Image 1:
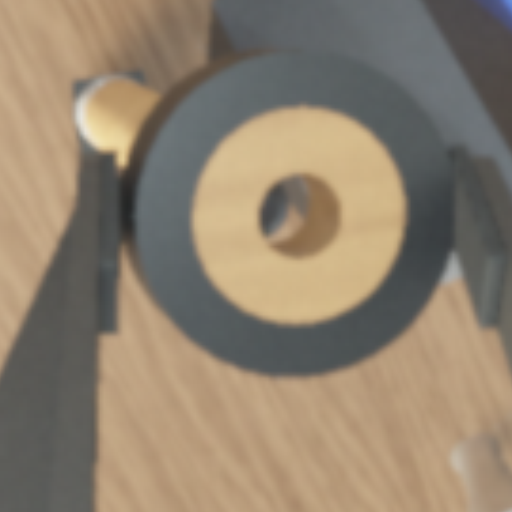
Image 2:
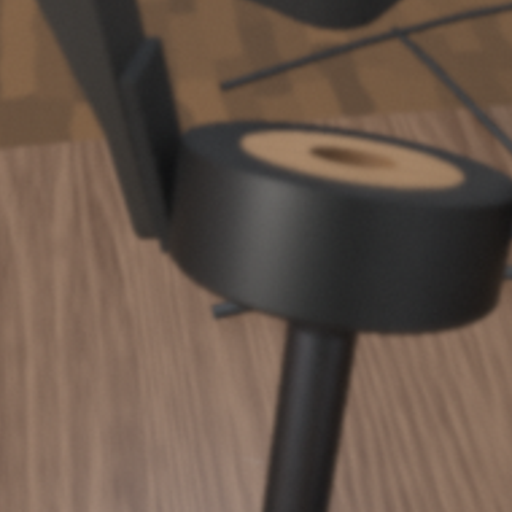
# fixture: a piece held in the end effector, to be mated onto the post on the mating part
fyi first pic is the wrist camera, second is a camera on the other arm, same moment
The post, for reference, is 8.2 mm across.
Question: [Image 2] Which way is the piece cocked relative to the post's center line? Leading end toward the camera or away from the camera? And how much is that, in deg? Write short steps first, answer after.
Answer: If it were straight, the piece would be seen about 70° from end-on
It's seen about 73° from end-on
Its tail end leans 73 - 70 = 3° away from the camera, so its leading end points toward the camera
Final answer: Toward, 3 deg
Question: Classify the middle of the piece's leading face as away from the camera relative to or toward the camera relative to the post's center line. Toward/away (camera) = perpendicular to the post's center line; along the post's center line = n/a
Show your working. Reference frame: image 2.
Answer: Image 2: leading end at (333, 273), post at (325, 308)
Image 1: leading end at (269, 202), post at (260, 209)
Let g be the gap along the axis, d the offset away from image 2's camera, and s the offset to the right in image 2
s ≈ 0.4 mm
In image 2 it looks 4.0 mm out along the axis: 0.93 g + 0.37 d = 4.0
In image 1 it looks 0.4 mm out along the axis: 0.28 g - 0.65 d + 0.7 s = 0.4
Solving: g = 3.7 mm, d = 1.4 mm
Final answer: Away
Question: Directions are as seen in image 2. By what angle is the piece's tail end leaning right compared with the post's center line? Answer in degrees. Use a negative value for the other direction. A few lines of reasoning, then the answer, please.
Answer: Leading end at (333, 273)
10 mm back along its center line: (348, 186)
If it were straight, that would be at (346, 186)
The difference has a component of 2.0 px right
At about 9.26 px/mm, that's 2.0 / 9.26 = 0.2 mm
Its tail end leans asin(0.2 / 10) = 1° that way, so its leading end points left
Final answer: 1
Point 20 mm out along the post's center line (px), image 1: (303, 238)
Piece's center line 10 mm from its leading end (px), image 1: (292, 212)
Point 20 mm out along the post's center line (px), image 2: (349, 132)
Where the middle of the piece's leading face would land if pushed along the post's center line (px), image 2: (329, 304)
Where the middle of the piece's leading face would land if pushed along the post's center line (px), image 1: (262, 198)
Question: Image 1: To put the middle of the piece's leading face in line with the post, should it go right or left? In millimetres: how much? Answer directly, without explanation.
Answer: Left, 0.2 mm
